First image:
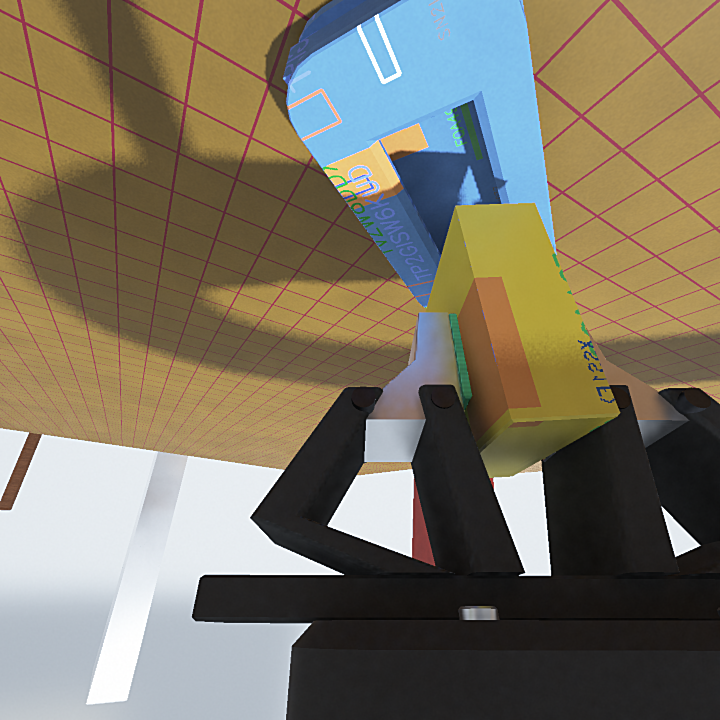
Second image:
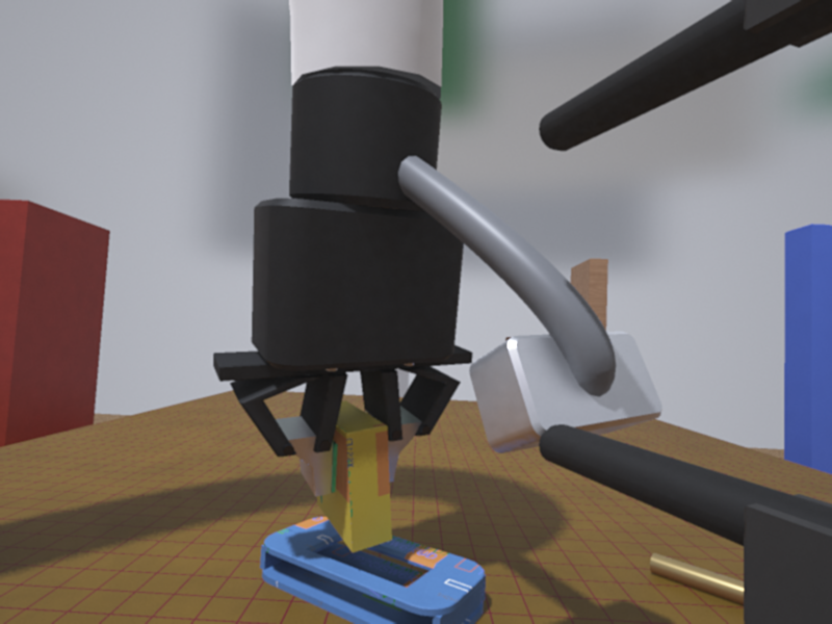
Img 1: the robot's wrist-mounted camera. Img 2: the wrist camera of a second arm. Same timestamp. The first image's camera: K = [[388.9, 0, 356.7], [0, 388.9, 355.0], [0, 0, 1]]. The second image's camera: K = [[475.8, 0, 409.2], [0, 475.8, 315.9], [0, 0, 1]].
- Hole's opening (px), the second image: (370, 556)
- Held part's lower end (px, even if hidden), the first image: (467, 274)
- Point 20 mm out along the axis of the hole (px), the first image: (458, 271)

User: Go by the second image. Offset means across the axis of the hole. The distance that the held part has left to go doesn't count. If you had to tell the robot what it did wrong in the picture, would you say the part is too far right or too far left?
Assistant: I'd say it's too far left.
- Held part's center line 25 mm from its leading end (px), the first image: (486, 352)
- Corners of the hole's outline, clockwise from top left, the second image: (311, 548), (342, 534), (433, 565), (406, 584)
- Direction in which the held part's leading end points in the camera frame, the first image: [-0.06, -0.88, 0.48]

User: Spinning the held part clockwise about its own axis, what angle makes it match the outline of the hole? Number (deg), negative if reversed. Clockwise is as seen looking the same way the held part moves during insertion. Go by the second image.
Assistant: -29

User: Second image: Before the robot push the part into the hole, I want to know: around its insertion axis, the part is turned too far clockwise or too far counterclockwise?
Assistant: Too far clockwise
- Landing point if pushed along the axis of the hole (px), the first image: (465, 239)

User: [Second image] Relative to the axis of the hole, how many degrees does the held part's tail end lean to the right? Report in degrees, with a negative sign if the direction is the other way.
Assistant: -6
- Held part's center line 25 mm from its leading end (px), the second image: (349, 469)
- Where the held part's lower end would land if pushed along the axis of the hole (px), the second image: (350, 548)

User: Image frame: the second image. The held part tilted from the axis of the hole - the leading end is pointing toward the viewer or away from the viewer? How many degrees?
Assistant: 8° away
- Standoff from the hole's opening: 12.2 mm

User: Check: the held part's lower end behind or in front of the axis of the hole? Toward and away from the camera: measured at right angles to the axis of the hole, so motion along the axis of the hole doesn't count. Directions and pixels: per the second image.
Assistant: Behind
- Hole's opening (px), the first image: (456, 209)
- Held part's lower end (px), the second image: (351, 521)

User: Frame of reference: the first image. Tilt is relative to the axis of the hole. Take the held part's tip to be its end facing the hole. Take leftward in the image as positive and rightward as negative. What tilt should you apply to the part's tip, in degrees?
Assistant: -9°

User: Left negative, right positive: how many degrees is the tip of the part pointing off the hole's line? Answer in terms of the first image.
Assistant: -9°
